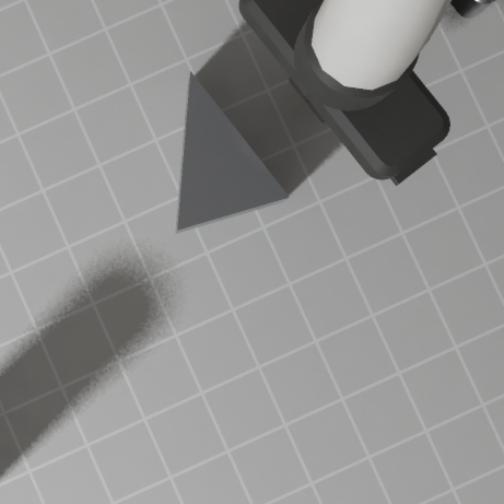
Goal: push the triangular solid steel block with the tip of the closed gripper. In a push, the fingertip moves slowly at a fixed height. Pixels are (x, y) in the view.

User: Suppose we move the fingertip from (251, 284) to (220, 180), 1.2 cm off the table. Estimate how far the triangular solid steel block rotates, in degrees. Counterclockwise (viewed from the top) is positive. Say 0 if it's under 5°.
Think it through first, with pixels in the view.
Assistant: In the view, it goes mostly up.
The center of mass is at (216, 169).
The push's line passes through the center of mass.
Pushing up, through the center of mass, slides it with almost no turn.
Answer: 0
